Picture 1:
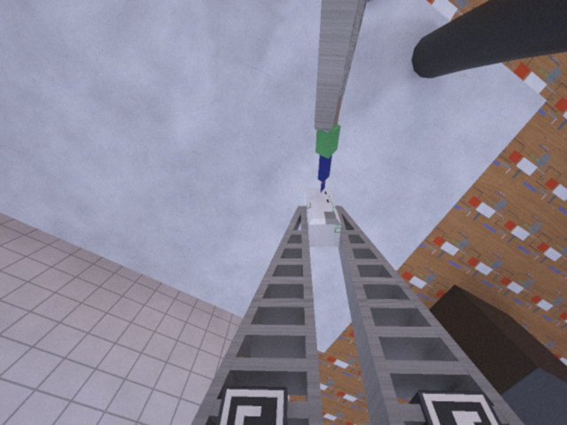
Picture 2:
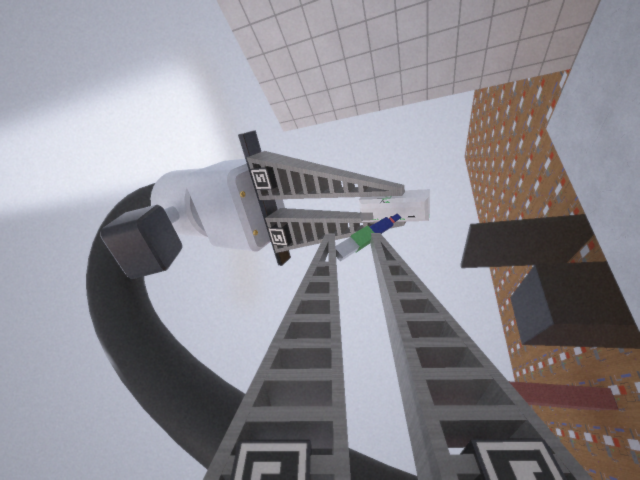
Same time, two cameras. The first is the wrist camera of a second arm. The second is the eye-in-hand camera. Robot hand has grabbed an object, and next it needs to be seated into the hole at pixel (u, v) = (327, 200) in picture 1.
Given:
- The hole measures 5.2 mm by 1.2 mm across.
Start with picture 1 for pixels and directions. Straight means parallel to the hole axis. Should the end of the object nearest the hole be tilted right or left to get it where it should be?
right

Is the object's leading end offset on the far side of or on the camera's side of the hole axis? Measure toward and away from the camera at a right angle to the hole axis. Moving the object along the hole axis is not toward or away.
far side

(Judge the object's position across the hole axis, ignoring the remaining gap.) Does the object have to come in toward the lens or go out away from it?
in

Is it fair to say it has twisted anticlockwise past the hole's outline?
No

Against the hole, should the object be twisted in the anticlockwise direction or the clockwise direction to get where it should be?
anticlockwise

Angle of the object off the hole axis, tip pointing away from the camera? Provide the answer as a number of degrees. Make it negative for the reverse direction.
25.6

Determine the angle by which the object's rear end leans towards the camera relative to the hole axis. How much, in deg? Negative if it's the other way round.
25.6

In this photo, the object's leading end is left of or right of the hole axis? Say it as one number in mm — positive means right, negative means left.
-3.5

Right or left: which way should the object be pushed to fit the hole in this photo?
It should be pushed to the right.
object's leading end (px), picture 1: (322, 190)
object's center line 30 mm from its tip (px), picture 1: (326, 149)
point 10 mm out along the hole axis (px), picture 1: (328, 184)
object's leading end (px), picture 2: (399, 215)
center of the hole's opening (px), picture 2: (393, 216)
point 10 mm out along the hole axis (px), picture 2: (390, 223)
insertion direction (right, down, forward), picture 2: [0.36, -0.49, 0.79]
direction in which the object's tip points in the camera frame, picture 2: [0.73, -0.41, 0.55]
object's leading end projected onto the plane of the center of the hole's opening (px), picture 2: (400, 212)
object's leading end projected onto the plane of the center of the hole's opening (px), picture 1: (321, 197)
